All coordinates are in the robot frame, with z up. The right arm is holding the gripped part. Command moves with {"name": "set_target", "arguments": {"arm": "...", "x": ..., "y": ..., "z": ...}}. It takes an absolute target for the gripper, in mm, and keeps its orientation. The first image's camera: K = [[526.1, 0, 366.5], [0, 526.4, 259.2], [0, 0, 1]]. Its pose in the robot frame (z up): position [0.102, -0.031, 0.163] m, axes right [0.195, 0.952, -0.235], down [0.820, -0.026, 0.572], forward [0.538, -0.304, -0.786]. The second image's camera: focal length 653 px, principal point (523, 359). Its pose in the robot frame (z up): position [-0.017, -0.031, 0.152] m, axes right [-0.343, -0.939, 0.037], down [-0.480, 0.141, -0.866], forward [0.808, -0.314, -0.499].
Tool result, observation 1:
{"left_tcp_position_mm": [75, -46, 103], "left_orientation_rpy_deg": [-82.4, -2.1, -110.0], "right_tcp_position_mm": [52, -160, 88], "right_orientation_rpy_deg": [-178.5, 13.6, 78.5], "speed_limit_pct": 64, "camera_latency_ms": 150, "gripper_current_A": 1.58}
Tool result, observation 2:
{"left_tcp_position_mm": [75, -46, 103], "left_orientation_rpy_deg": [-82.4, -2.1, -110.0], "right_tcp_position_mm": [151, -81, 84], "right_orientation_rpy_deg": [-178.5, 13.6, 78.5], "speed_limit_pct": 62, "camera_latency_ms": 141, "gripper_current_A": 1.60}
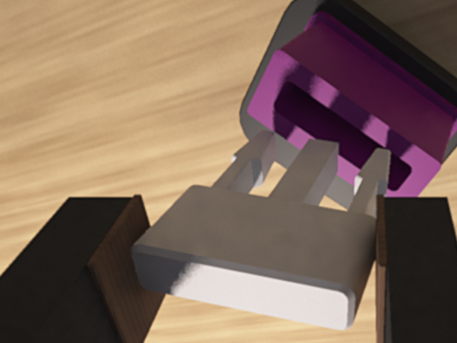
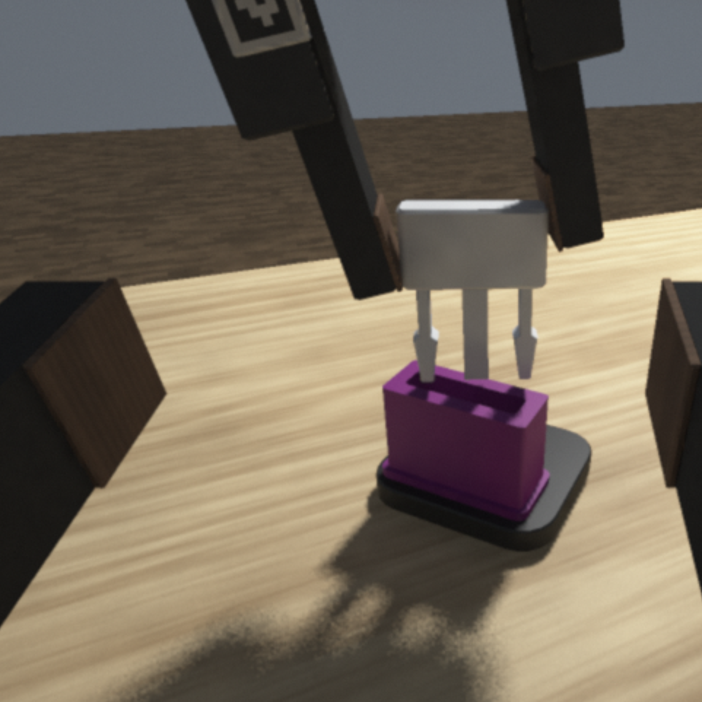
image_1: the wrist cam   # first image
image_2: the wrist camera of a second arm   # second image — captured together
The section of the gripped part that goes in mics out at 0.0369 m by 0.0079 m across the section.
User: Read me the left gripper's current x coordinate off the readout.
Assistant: 75

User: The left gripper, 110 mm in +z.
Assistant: {"name": "set_target", "arguments": {"arm": "left", "x": 75, "y": -46, "z": 213}}

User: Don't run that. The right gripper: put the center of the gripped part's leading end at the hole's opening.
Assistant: {"name": "set_target", "arguments": {"arm": "right", "x": 149, "y": -77, "z": 80}}
